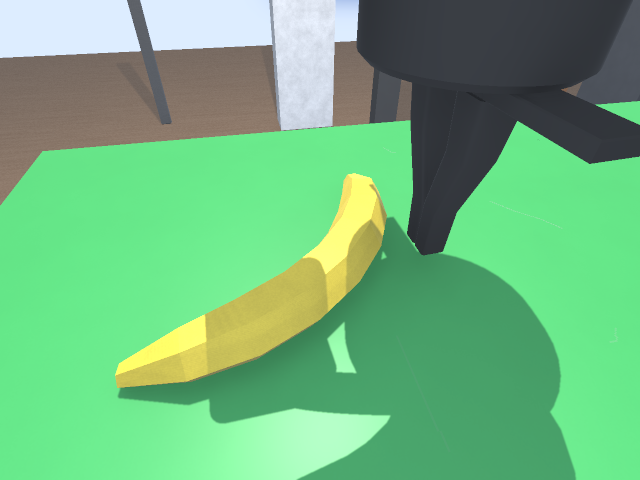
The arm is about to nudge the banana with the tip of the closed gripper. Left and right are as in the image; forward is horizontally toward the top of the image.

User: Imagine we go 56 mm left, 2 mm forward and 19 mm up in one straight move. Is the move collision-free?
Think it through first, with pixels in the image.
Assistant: Path of the gripper's tip: (424, 241) to (314, 208)
Height above the table: 11 mm to 30 mm
After 16 mm, a finger hits the banana at (378, 224).
Answer: No.
